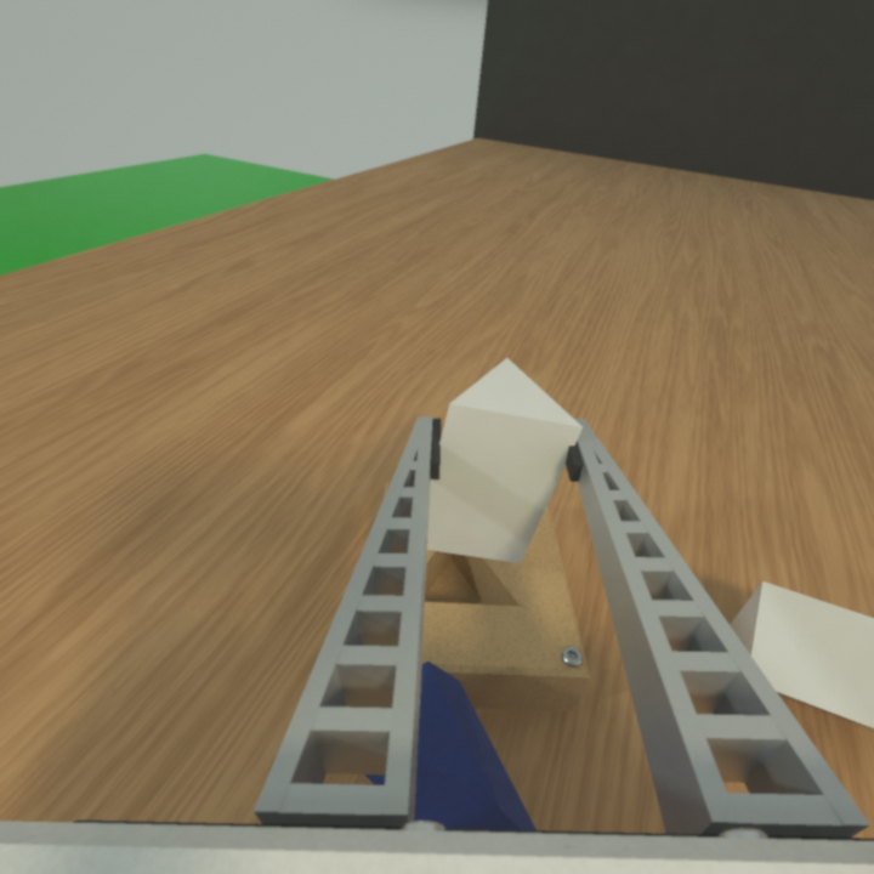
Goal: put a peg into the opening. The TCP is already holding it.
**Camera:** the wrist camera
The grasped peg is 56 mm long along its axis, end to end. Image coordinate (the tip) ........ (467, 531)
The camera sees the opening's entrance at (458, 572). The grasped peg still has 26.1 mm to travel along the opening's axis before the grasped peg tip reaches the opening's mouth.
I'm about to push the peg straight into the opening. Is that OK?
Not yet. Swing the peg's upper end 6.3° left, pivoting on its tip. Shift the peg 3.3 mm farther from the camera. Then slide it straight in.
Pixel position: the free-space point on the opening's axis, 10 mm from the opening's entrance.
(461, 554)
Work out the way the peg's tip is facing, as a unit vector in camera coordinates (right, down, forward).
[-0.20, 0.77, 0.60]
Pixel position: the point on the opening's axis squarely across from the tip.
(466, 524)
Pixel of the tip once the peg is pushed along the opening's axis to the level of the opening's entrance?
(458, 579)
